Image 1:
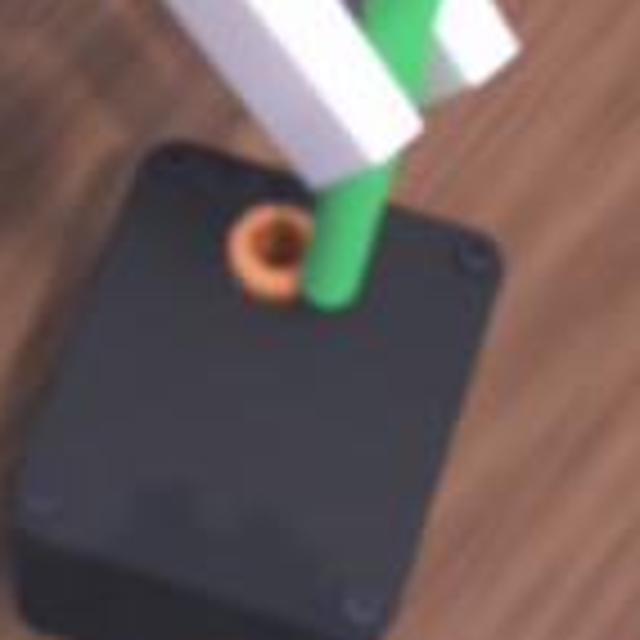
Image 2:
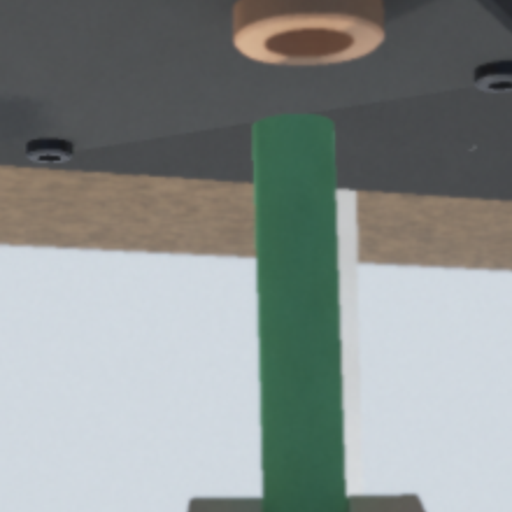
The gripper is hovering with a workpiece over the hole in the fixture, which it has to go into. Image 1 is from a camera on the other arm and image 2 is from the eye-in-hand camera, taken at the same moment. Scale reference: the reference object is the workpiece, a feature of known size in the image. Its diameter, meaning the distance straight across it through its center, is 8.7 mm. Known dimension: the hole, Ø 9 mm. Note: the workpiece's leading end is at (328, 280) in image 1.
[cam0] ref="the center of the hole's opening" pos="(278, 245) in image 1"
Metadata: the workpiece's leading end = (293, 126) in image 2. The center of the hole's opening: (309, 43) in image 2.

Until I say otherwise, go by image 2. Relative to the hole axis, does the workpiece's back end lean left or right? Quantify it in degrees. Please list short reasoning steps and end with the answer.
Tip at (293, 126)
30 mm back along its center line: (301, 406)
If it were straight, that would be at (299, 407)
The difference has a component of 2.6 px right
At about 9.61 px/mm, that's 2.6 / 9.61 = 0.3 mm
Its back end leans asin(0.3 / 30) = 1° that way, so its tip points left
So: 1° right

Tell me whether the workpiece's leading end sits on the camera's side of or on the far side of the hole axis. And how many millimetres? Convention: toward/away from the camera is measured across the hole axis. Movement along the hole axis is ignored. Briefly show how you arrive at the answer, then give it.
Image 2: tip at (293, 126), hole at (309, 43)
Image 1: tip at (328, 280), hole at (278, 245)
Let g be the gap along the axis, d the offset away from image 2's camera, and s the offset to the right in image 2
s ≈ -1.8 mm
In image 2 it looks 8.5 mm out along the axis: 0.95 g + 0.32 d = 8.5
In image 1 it looks 8.6 mm across the axis (right is positive): 0.87 d + 0.5 s = 8.6
Solving: g = 5.3 mm, d = 10.9 mm
So: 10.9 mm to the far side

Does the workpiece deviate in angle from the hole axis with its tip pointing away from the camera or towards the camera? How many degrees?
2° away

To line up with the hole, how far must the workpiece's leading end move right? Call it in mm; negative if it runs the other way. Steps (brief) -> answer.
Tip at (293, 126), hole at (309, 43)
Gap along the axis ≈ 5.4 mm
Pushed straight in, it lands at (292, 76)
Its miss has a component of 17.5 px left
Scale that way ≈ 9.73 px/mm
Offset = 17.5 / 9.73 = 1.8 mm
So: +1.8
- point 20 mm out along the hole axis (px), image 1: (296, 177)
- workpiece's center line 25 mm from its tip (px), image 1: (353, 189)
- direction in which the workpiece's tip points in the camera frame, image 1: [0.03, 0.35, 0.94]
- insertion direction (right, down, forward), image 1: [0.01, 0.32, 0.95]
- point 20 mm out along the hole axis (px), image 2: (313, 241)
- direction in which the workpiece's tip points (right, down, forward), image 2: [-0.02, -0.99, 0.12]
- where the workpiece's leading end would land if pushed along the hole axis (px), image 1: (322, 296)

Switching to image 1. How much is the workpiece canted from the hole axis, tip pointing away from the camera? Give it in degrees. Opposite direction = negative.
-1

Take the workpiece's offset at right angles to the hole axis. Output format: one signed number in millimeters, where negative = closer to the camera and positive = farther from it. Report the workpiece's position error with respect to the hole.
-6.7

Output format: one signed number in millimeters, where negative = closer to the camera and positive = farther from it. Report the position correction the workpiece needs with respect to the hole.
6.7
